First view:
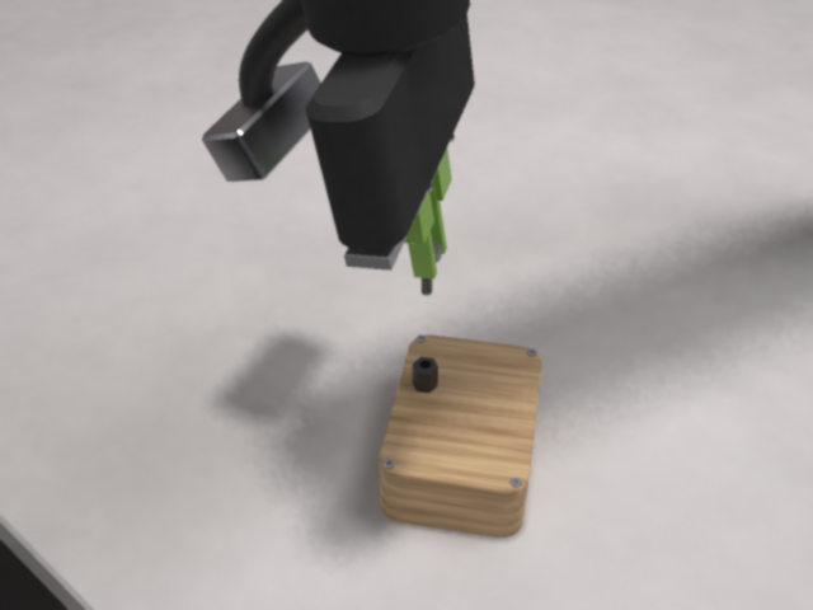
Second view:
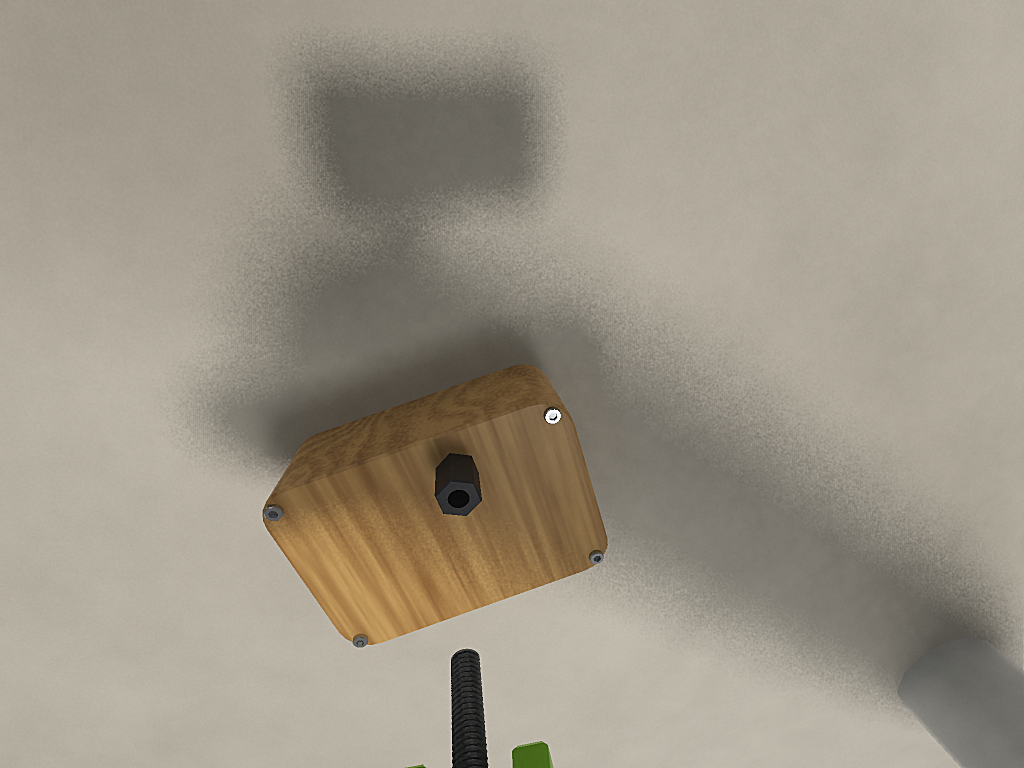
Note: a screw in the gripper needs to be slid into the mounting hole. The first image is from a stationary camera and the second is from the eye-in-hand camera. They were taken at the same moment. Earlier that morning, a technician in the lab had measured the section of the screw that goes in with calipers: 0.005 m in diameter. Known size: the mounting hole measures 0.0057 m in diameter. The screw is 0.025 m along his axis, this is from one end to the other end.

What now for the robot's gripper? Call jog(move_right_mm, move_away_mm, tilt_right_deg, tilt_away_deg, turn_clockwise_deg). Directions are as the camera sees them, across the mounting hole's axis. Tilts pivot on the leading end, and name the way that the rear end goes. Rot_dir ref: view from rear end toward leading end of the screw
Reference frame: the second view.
jog(0.1, 0.0, 0, 0, 0)
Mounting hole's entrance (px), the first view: (425, 364)
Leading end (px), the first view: (426, 292)
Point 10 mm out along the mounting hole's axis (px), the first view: (425, 349)
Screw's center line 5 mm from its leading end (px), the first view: (426, 283)
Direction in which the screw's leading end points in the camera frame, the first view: [0.00, 0.76, 0.65]
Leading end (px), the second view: (465, 658)
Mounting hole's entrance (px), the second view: (458, 499)
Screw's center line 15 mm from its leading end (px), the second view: (470, 761)
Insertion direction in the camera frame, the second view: [-0.14, -0.36, 0.92]
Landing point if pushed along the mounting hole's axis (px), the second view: (458, 498)
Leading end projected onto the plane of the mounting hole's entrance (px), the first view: (425, 364)
